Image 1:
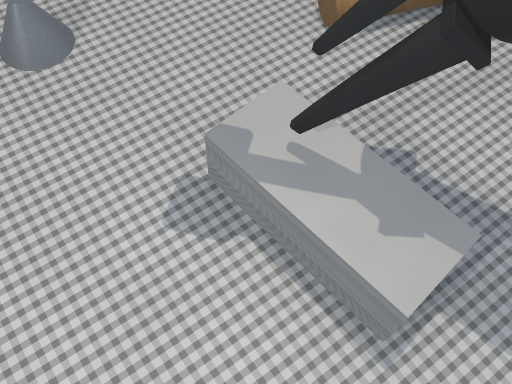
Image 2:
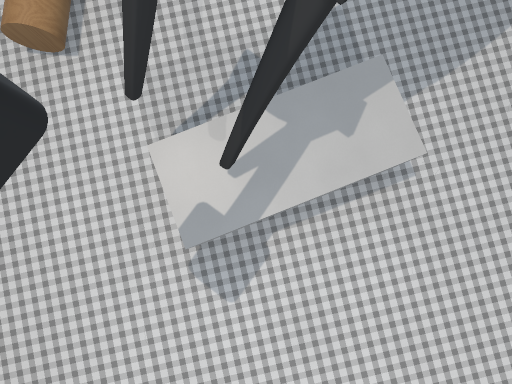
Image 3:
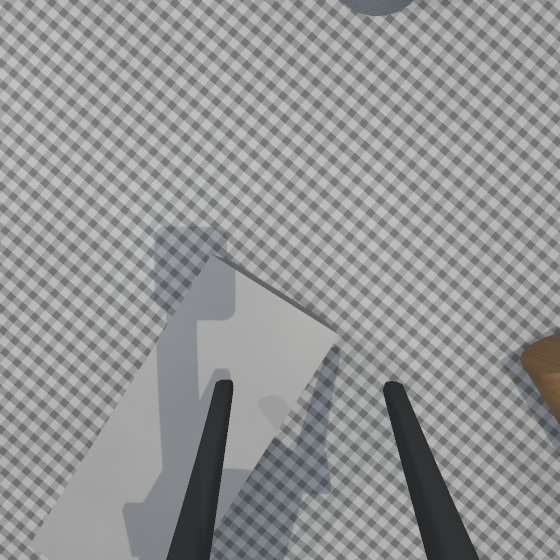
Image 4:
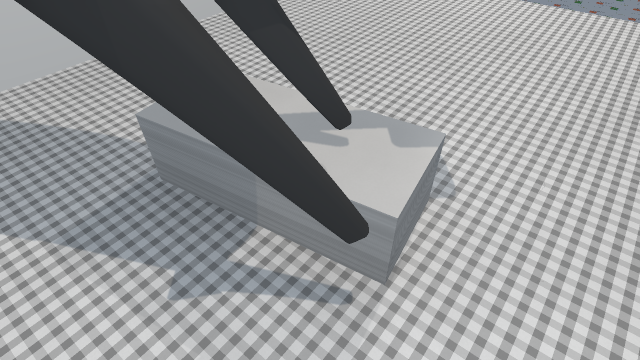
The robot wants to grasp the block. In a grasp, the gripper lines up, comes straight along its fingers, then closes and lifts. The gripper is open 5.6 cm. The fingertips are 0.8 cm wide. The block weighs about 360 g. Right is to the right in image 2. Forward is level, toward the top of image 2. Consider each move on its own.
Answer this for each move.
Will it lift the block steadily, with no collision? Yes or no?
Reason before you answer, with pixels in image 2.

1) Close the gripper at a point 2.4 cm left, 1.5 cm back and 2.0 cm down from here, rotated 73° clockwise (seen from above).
Open fingertips: (127, 210) and (162, 120)
Their height above the table: 3.8 cm
Way in: clear.
The fingers overlap it by 1.2 cm from their tips.
They meet a corner or a slope.
That's too steep for friction to hold.
Answer: No

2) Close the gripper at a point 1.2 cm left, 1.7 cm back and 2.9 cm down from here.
Open fingertips: (132, 142) and (205, 197)
Their height above the table: 2.8 cm
Way in: a finger hits the block at (222, 176).
Answer: No
